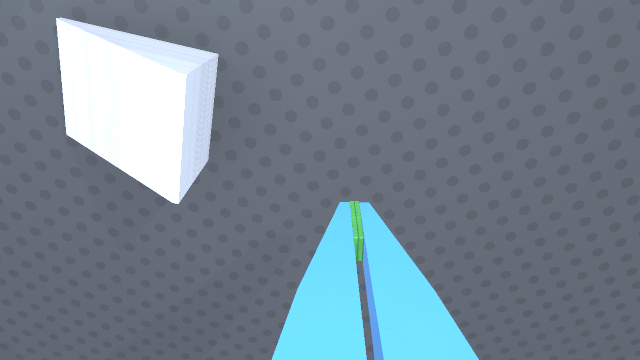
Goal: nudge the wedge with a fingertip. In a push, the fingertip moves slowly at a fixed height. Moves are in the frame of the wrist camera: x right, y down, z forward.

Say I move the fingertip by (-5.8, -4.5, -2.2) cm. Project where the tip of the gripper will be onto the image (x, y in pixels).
(176, 74)

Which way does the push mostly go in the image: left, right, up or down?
left

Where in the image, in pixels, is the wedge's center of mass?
(148, 108)

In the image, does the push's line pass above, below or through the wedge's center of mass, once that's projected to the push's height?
Above it

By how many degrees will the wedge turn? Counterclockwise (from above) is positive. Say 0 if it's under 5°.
25

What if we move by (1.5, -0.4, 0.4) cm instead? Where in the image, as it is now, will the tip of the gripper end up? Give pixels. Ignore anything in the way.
(391, 200)

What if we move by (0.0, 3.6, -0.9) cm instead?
(355, 318)
